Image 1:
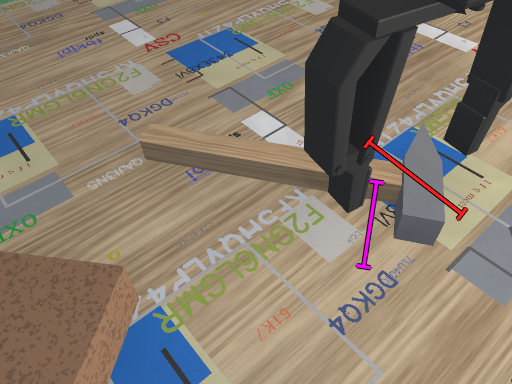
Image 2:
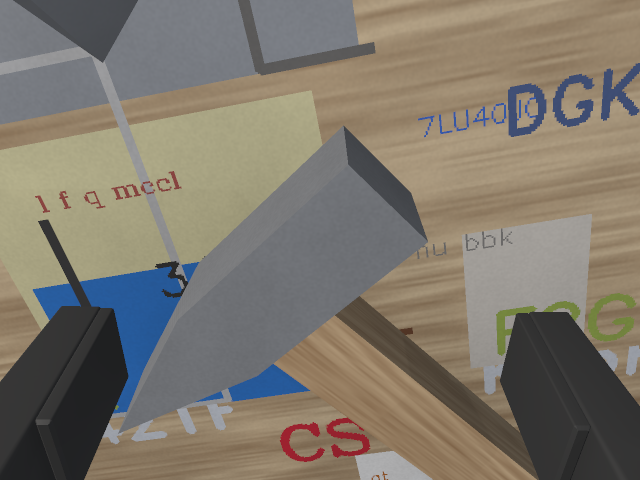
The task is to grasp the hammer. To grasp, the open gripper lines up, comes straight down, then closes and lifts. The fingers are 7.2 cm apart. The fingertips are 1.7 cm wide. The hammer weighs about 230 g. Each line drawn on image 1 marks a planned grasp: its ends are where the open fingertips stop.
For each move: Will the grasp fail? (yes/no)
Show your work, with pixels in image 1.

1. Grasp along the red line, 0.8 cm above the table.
Open fingertips: (369, 141) and (461, 213)
Way in: clear.
The fingers overlap it by 1.2 cm from their tips.
Width at the pads: 3.6 cm
Once gripped, the pads press on it about 10° from head-on.
Weight: about 230 g
Center of mass: (398, 183), 1.2 cm horizontally from the middle of where it's gripped
The pads can hold that.
Answer: no
